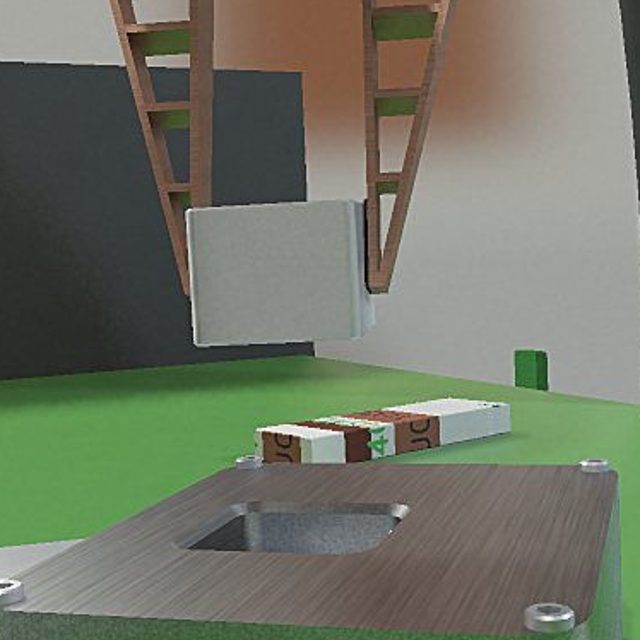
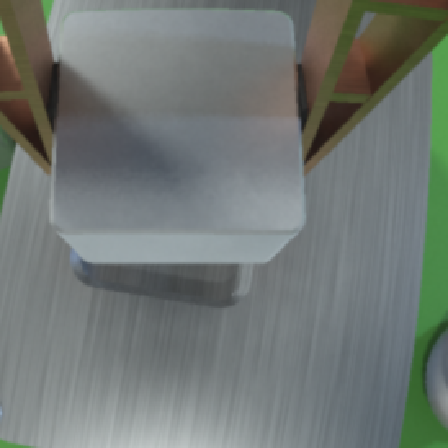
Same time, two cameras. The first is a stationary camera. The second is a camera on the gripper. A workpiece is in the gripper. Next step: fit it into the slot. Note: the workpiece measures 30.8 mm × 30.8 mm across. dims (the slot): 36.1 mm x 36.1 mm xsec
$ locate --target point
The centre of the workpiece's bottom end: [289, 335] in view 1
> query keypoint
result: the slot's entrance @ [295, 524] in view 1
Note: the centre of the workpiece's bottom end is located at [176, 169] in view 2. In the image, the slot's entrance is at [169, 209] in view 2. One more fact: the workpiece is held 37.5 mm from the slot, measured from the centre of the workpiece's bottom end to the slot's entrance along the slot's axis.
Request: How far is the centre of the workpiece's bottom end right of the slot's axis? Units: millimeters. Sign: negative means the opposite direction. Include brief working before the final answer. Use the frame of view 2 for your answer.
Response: Lower end at [176, 169], slot at [169, 209]
Gap along the axis ≈ 37.5 mm
Pushed straight in, it lands at [174, 221]
Its miss has a component of 4.6 px right
Scale that way ≈ 4.51 px/mm
Offset = 4.6 / 4.51 = 1.0 mm
Answer: 1.0
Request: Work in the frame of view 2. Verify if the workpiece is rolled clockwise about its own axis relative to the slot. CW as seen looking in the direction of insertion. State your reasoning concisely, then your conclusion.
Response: Across its lower end, its midline runs from [85, 170] to [268, 170]
Matched to the slot, that would run from [87, 156] to [267, 184]
So it's rolled about 9° counterclockwise
Answer: no
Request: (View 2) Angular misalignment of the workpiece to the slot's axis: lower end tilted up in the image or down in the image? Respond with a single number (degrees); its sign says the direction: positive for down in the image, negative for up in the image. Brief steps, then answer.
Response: Lower end at [176, 169]
20 mm back along its center line: [177, 125]
If it were straight, that would be at [178, 123]
The difference has a component of 1.8 px down in the image
At about 7.01 px/mm, that's 1.8 / 7.01 = 0.3 mm
Its rear end leans asin(0.3 / 20) = 1° that way, so its lower end points up in the image
Answer: -1
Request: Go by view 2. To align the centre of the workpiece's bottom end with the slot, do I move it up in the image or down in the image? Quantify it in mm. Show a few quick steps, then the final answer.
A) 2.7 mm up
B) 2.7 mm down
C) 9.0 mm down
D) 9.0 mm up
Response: Lower end at [176, 169], slot at [169, 209]
Gap along the axis ≈ 37.5 mm
Pushed straight in, it lands at [174, 221]
Its miss has a component of 11.6 px down in the image
Scale that way ≈ 4.37 px/mm
Offset = 11.6 / 4.37 = 2.7 mm
Answer: A
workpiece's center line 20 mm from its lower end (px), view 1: [283, 231]
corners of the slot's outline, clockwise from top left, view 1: [173, 546], [243, 502], [405, 505], [360, 552]
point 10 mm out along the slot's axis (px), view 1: [293, 474]
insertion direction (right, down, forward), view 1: [0.04, 1.00, 0.06]
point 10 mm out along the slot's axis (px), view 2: [170, 197]
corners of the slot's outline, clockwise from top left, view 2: [105, 123], [260, 147], [238, 302], [75, 275]
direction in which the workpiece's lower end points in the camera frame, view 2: [0.02, 0.11, 0.99]
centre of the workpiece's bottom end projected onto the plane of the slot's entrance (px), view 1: [298, 528]
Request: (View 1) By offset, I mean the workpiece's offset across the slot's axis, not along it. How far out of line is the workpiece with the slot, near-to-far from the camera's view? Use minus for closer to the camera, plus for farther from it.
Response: -2.8 mm
